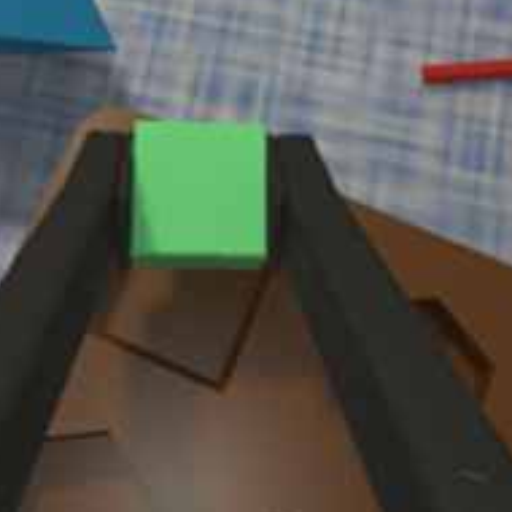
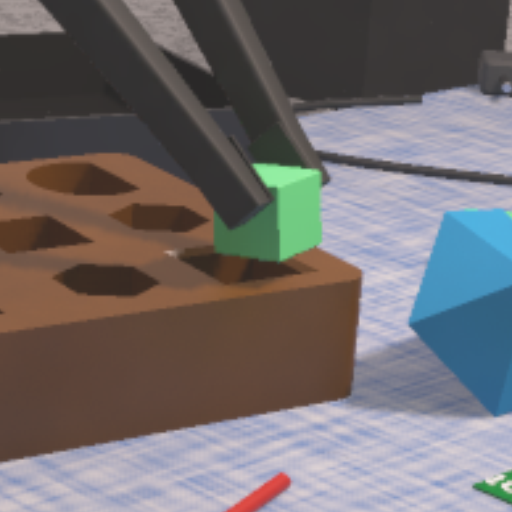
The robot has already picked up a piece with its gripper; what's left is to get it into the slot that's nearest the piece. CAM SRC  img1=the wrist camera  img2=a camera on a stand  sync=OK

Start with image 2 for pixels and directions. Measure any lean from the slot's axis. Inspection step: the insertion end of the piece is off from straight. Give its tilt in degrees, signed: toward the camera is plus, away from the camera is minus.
2.6°

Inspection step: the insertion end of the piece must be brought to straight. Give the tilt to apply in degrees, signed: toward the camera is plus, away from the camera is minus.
-2.6°

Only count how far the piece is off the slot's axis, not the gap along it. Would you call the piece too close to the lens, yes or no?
Yes

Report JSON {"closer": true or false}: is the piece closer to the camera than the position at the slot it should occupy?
{"closer": true}

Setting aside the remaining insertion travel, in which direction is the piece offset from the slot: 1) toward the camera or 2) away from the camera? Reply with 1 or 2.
1

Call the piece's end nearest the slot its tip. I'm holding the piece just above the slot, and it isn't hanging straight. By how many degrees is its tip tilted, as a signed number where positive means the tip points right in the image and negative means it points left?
5.8°

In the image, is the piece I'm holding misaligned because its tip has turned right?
Yes

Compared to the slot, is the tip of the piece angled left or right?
Right.

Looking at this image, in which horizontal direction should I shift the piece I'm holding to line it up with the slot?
To the left.

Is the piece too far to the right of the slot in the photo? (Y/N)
Y

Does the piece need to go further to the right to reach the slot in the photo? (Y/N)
N
